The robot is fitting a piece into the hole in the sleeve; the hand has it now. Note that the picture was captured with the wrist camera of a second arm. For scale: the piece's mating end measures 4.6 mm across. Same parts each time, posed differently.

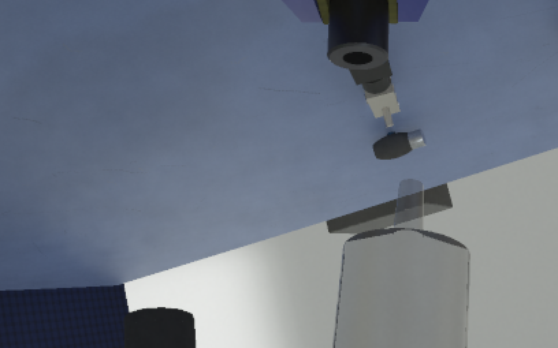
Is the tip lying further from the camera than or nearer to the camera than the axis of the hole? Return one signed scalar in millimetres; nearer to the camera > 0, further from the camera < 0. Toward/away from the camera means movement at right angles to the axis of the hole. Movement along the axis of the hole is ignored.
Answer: 0

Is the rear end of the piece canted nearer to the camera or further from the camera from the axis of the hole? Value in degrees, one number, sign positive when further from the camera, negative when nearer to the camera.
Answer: -14.2

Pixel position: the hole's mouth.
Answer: (357, 58)

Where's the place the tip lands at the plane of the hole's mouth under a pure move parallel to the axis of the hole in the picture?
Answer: (410, 59)

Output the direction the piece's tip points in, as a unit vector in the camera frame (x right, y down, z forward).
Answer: [0.07, -0.88, 0.48]

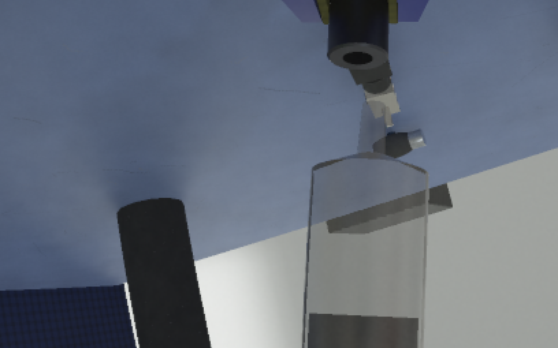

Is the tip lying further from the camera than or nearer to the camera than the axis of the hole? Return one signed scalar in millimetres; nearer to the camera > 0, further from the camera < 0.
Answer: -2

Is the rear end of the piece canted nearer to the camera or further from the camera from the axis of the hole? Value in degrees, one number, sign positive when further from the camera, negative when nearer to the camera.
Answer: +1.7

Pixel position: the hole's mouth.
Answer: (357, 58)

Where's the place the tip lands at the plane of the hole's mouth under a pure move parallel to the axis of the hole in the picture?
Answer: (374, 64)

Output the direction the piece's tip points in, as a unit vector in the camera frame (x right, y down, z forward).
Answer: [0.04, -0.97, 0.22]

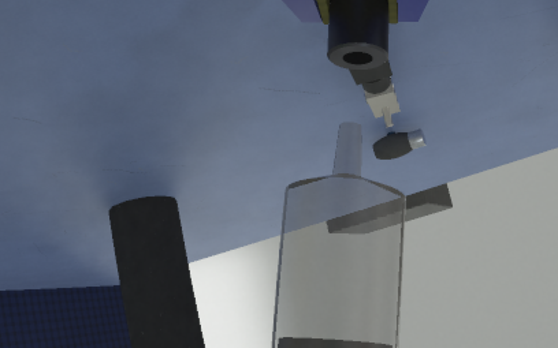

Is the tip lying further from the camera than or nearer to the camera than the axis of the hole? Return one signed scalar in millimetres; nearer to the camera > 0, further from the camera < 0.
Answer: -1

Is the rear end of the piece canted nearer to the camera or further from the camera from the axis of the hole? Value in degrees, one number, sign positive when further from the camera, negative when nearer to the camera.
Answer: -3.2

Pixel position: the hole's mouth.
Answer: (357, 58)

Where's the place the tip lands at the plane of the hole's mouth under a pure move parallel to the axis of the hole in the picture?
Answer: (352, 61)

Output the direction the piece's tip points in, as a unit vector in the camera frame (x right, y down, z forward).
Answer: [0.05, -0.95, 0.30]

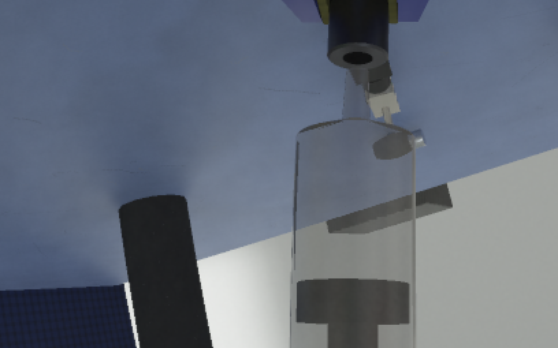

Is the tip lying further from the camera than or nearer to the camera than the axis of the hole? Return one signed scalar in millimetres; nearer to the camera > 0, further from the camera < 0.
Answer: 0

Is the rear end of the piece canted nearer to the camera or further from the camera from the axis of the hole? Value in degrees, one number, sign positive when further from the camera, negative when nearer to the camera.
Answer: 0.0

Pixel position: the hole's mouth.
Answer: (357, 58)

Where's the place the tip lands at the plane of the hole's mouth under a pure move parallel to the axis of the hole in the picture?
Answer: (357, 58)

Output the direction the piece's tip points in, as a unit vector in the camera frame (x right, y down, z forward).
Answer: [0.00, -0.97, 0.25]

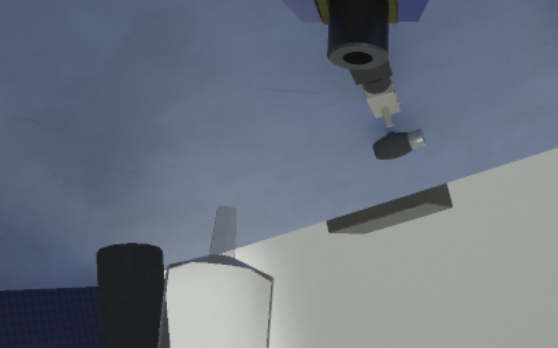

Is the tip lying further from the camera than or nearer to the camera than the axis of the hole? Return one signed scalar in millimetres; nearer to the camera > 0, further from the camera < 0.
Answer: -16

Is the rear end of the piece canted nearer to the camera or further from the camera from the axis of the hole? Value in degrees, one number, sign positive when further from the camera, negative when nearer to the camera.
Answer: -4.5

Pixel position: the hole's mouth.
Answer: (357, 58)

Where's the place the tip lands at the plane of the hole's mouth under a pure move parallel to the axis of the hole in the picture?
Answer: (236, 87)

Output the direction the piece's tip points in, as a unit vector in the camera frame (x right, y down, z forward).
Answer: [0.04, -0.94, 0.33]

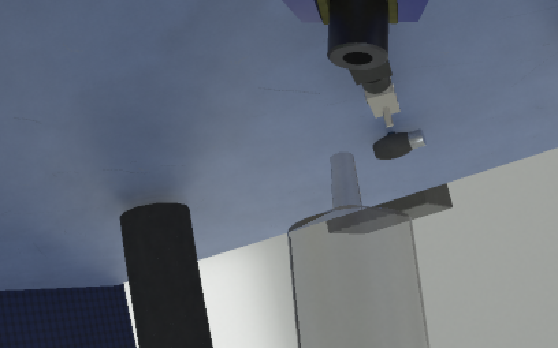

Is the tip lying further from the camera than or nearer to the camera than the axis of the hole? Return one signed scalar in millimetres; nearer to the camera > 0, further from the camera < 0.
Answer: 0

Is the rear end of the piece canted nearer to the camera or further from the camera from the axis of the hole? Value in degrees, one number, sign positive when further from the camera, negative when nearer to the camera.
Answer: -6.9

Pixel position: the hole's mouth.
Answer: (357, 58)

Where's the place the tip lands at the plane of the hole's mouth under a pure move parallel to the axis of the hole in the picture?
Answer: (345, 57)

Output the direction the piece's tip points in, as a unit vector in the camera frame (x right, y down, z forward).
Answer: [-0.13, -0.93, 0.35]

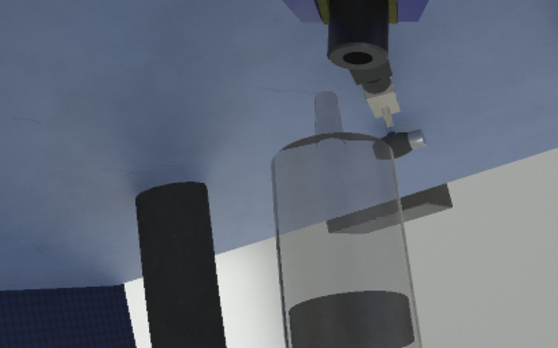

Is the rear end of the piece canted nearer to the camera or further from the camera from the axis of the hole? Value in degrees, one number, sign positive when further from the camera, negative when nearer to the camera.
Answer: -10.3

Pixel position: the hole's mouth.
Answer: (357, 58)

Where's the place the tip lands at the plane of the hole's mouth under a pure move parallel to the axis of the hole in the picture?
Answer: (327, 57)

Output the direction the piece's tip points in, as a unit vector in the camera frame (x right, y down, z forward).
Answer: [-0.14, -0.91, 0.40]

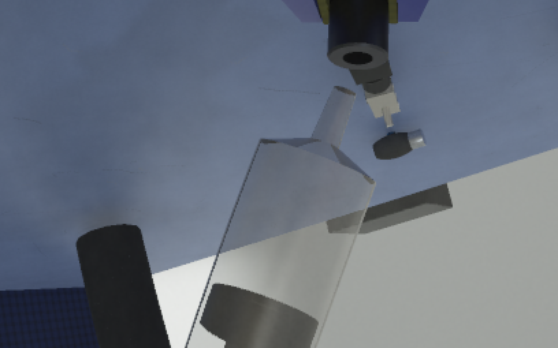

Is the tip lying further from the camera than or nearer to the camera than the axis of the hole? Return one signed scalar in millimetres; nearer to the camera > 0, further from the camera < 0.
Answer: +6

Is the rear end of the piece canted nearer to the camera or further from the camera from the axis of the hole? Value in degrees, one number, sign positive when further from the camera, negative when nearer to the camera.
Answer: +9.0

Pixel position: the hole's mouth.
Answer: (357, 58)

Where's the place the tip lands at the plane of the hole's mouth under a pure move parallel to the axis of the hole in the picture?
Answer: (346, 43)

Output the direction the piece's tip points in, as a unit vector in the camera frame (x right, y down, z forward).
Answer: [0.34, -0.93, 0.11]
